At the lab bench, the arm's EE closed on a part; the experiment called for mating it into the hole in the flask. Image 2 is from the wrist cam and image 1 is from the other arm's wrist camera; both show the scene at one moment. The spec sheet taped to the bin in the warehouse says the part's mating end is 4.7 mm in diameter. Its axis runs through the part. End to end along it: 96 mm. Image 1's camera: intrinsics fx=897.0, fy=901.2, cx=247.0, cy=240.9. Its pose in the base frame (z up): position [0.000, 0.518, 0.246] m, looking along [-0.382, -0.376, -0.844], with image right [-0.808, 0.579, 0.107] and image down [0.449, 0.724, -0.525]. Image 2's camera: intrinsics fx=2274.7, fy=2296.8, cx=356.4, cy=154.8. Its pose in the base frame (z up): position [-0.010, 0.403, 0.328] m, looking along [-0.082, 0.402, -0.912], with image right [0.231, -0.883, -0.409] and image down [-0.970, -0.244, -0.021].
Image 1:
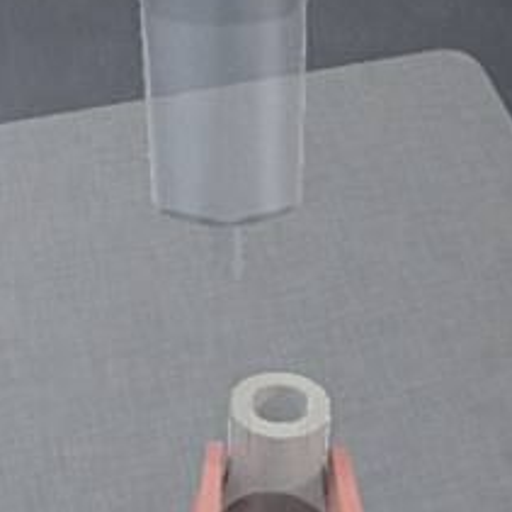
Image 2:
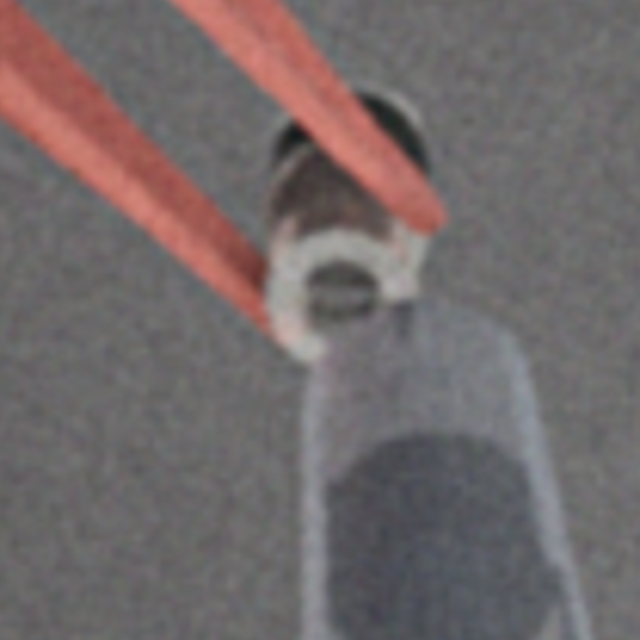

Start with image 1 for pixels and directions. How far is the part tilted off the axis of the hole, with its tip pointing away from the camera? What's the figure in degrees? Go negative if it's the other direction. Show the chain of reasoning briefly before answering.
If it were straight, the part would be seen about 59° from end-on
It's seen about 61° from end-on
Its rear end leans 61 - 59 = 2° away from the camera, so its tip points towards the camera
So: -2

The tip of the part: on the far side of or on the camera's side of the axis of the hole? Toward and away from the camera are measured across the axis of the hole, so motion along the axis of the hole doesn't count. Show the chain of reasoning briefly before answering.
Image 1: tip at (228, 274), hole at (279, 403)
Image 2: tip at (412, 348), hole at (339, 301)
Let g be the gap along the axis, d the offset away from image 1's camera, and s the offset to the right in image 1
s ≈ -7.7 mm
In image 1 it looks 16.3 mm out along the axis: 0.78 g + 0.63 d + 0.02 s = 16.3
In image 2 it looks 6.8 mm across the axis (right is positive): 0.71 d - 0.71 s = 6.8
Solving: g = 19.6 mm, d = 1.9 mm
So: far side

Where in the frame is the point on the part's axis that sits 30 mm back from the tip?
(224, 51)

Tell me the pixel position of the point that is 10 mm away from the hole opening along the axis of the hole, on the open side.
(283, 345)

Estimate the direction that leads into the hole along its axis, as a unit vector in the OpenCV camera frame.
[-0.03, 0.88, 0.48]

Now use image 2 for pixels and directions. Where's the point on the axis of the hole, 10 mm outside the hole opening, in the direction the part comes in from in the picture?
(336, 341)

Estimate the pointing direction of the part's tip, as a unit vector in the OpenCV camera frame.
[-0.02, -0.31, 0.95]

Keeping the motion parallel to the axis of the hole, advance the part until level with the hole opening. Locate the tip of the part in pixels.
(412, 267)

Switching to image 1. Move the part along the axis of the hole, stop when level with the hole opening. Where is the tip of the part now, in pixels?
(226, 392)

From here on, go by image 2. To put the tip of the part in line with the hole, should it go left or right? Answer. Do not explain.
left

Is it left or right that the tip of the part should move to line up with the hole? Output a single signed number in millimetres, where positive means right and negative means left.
-6.9
